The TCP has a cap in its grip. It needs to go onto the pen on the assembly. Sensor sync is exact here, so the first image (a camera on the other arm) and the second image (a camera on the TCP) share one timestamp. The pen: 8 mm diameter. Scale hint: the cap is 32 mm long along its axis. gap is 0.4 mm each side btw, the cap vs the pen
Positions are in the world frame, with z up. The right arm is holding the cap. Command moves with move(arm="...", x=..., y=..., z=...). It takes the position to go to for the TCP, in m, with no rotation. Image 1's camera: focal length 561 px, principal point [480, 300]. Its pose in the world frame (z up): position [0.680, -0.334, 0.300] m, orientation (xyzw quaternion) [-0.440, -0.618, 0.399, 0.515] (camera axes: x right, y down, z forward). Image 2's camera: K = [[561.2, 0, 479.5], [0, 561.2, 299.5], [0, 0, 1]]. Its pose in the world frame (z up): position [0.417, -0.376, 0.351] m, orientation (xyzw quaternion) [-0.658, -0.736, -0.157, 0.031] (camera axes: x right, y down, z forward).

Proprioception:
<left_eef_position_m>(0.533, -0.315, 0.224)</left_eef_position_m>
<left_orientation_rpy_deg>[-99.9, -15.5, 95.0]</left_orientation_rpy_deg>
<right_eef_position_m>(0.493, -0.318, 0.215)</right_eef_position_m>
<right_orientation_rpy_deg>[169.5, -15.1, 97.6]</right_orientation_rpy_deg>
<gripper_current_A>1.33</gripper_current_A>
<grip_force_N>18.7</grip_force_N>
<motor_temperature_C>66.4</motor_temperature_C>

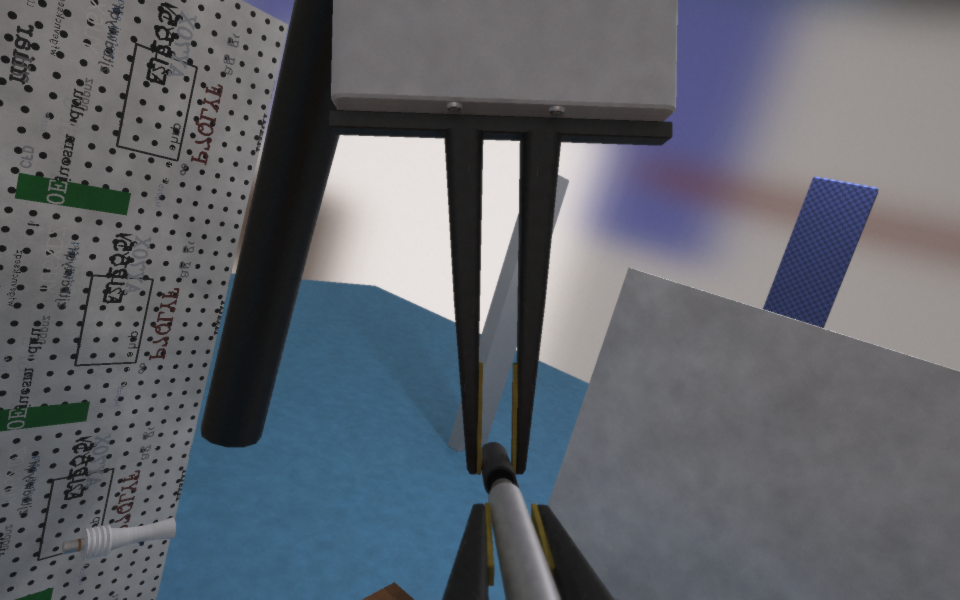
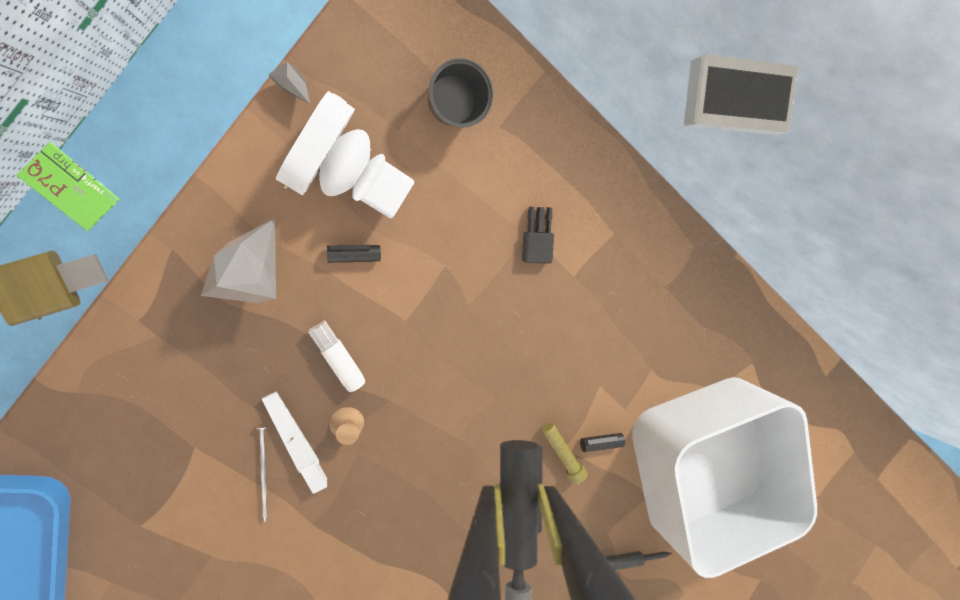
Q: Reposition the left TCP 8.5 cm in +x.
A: move(arm="left", x=0.618, y=-0.315, z=0.224)
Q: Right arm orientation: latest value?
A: [169.5, -15.1, 97.6]
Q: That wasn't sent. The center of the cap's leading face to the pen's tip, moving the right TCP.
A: move(arm="right", x=0.494, y=-0.318, z=0.215)
